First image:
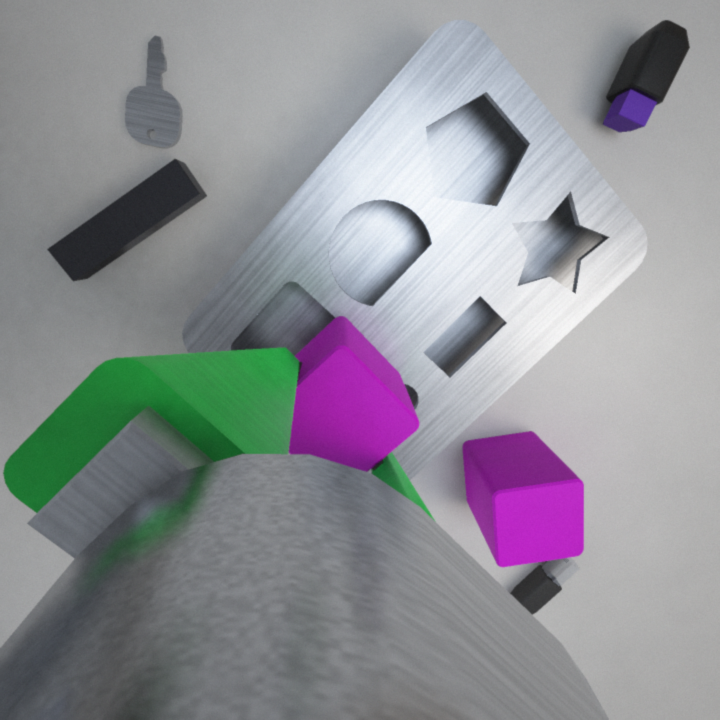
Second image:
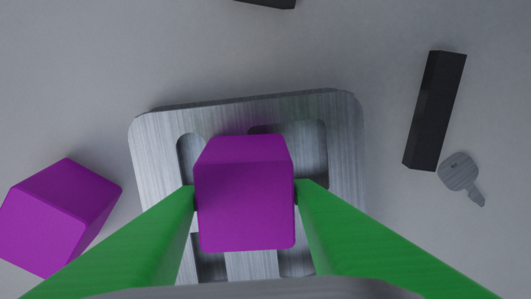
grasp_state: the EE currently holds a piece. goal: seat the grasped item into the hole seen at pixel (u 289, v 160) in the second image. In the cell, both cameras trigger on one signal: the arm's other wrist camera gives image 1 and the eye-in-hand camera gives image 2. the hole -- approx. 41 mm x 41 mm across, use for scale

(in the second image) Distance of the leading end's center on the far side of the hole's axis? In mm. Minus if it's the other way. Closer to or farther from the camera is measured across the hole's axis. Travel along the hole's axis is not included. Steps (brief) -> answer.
The second image: leading end at (248, 171), hole at (289, 160)
The first image: leading end at (339, 375), hole at (295, 346)
Let g be the gap along the axis, d the offset away from the second image's camera, and s the offset to the right in the second image
s ≈ -22.6 mm
In the second image it looks -2.0 mm out along the axis: 0.3 g + 0.94 d + 0.19 s = -2.0
In the first image it looks 5.0 mm out along the axis: 0.26 g - 0.92 d - 0.3 s = 5.0
Solving: g = 0.8 mm, d = 2.2 mm
So: 2.2
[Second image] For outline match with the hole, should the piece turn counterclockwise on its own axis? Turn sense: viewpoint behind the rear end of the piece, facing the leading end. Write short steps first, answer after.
Across its leading end, its midline runs from (212, 172) to (283, 169)
Matched to the hole, that would run from (213, 174) to (283, 167)
So it's rolled about 4° clockwise
So: yes
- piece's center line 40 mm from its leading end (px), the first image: (339, 412)
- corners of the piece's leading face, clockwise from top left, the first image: (277, 374), (341, 315), (400, 377), (338, 431)
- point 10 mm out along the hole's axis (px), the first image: (293, 352)
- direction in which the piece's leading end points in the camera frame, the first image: [-0.04, -0.29, 0.96]
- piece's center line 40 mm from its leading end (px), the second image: (246, 198)
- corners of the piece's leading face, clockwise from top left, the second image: (209, 138), (282, 134), (284, 202), (215, 205)
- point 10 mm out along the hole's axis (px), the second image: (291, 165)
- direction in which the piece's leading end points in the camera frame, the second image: [-0.02, -0.24, 0.97]
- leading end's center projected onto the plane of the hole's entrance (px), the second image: (248, 170)
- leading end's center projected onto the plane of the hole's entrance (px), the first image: (339, 375)
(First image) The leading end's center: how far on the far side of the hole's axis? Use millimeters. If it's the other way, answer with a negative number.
9.5
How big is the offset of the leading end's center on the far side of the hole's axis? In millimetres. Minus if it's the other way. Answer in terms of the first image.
9.5
